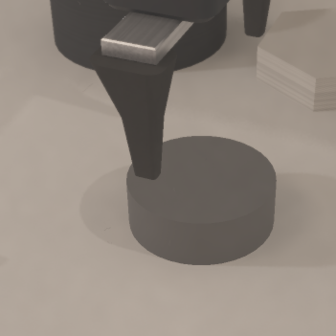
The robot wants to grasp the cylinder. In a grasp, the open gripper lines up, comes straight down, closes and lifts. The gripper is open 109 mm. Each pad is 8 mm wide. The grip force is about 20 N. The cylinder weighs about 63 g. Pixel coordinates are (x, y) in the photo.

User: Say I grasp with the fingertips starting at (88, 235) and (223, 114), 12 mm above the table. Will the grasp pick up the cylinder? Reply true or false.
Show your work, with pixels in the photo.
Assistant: Way in: clear.
The fingers overlap it by 10 mm from their tips.
They only catch its edge, so the first finger pushes it aside.
Answer: false
